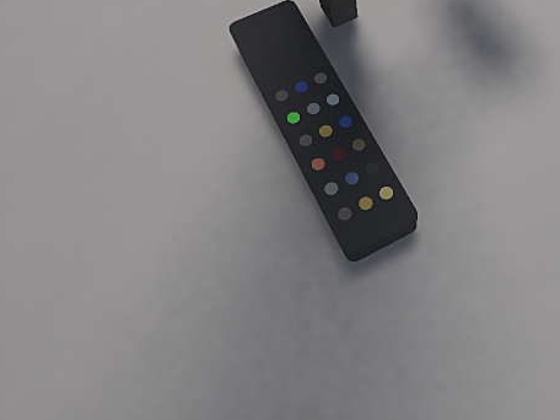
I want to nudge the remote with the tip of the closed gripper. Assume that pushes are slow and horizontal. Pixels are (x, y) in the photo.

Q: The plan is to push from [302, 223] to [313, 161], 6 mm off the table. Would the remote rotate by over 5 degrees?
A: Yes
